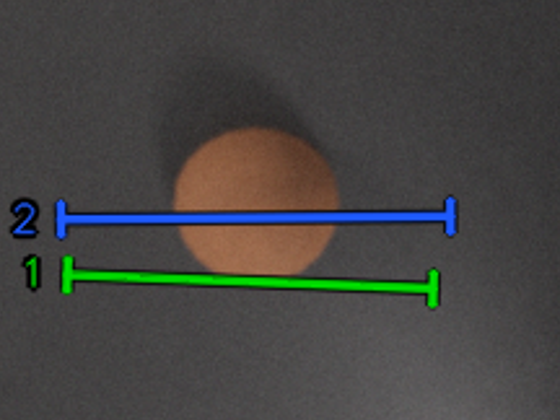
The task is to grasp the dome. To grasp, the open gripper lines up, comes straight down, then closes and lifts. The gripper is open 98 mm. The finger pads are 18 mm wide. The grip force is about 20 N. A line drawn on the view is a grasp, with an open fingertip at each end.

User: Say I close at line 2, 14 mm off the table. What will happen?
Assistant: It slips out of the fingers as they lift.
